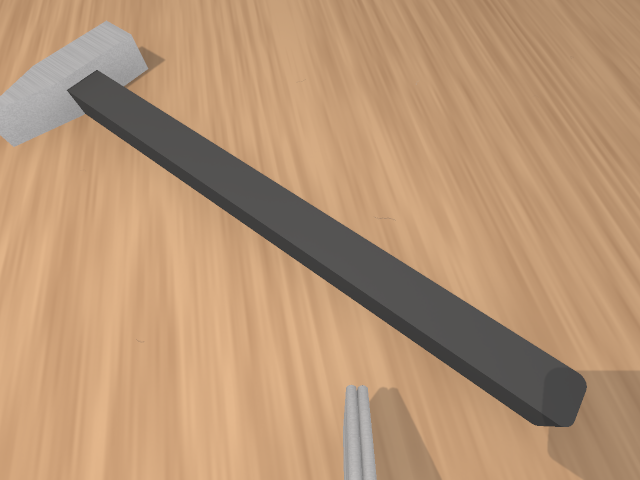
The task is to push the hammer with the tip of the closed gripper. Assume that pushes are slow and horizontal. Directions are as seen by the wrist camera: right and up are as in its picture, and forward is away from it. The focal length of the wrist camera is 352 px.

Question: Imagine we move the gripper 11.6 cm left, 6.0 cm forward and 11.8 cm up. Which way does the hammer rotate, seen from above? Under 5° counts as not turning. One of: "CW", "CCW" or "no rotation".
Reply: CCW

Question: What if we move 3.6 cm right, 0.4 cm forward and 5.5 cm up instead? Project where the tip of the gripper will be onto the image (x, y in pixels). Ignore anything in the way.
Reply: (460, 236)

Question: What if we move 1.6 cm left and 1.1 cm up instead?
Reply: (306, 375)
